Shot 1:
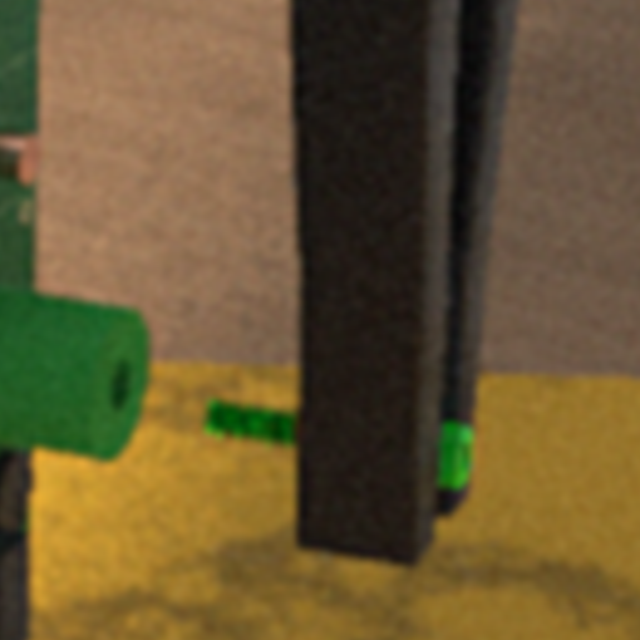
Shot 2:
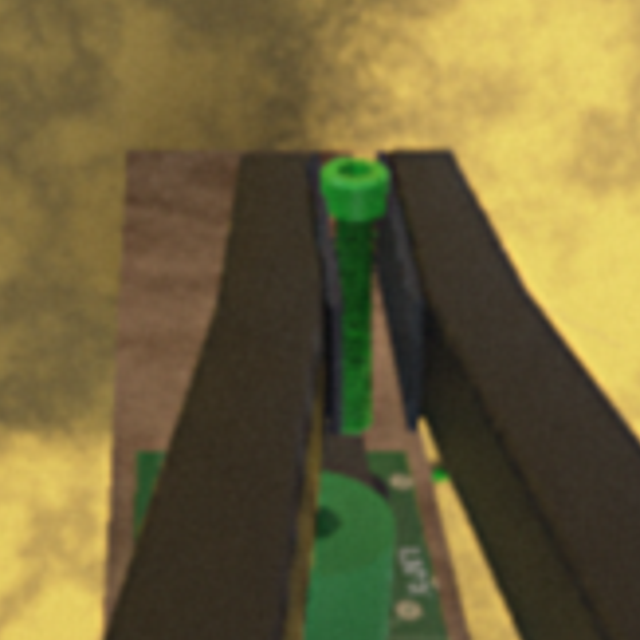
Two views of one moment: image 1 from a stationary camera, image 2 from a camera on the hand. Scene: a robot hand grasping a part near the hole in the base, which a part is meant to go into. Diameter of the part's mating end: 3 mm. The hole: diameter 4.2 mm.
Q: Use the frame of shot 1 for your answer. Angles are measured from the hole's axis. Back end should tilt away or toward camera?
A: toward
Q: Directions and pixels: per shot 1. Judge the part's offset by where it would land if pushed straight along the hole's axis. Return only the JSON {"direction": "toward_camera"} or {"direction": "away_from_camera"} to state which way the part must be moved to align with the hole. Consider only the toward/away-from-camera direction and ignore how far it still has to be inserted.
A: {"direction": "away_from_camera"}
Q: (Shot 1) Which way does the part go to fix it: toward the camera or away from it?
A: Away from the camera, 2.3 mm.
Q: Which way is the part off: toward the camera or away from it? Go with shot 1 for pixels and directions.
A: Toward the camera, 2.3 mm.
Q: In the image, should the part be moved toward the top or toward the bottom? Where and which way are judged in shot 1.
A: Top
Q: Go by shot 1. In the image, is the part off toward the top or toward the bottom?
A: Bottom
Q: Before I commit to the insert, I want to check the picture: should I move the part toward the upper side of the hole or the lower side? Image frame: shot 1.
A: Move it toward the upper side in the picture.
